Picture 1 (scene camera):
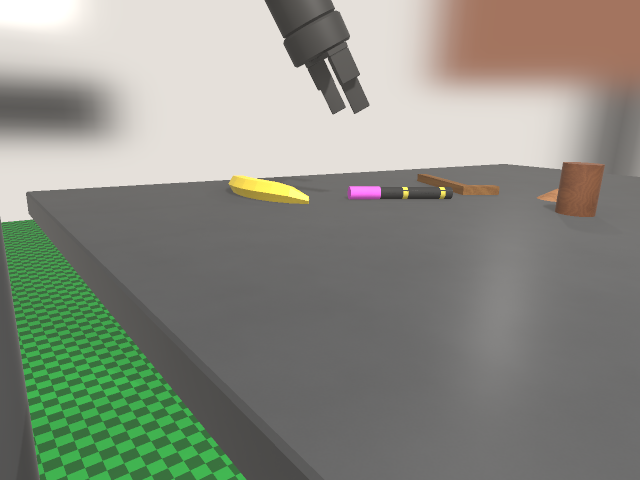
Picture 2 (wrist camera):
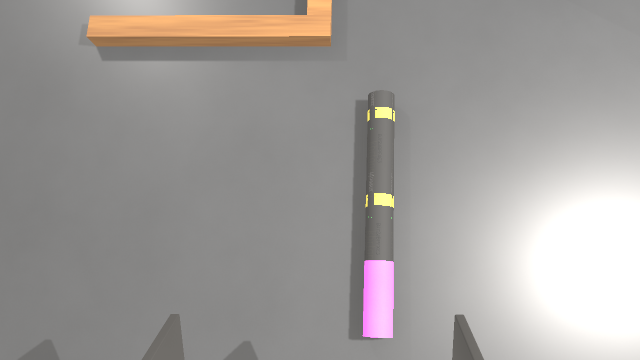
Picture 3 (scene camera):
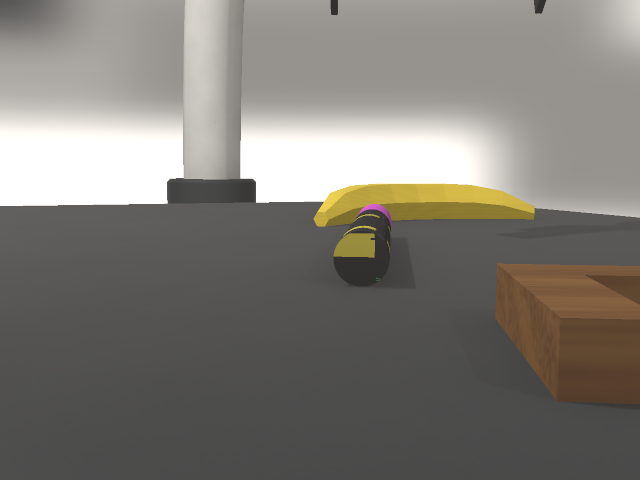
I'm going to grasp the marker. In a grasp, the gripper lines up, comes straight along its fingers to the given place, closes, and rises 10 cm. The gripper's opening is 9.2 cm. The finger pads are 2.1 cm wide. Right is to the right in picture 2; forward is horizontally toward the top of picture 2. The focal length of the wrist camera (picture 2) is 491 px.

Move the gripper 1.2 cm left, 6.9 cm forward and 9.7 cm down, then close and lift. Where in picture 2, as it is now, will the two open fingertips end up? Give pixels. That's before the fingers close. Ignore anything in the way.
(224, 203) and (386, 201)

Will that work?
No

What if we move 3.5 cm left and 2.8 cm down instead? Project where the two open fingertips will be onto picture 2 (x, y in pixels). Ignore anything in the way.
(120, 335) and (348, 336)

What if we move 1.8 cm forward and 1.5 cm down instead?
(198, 289) and (441, 289)
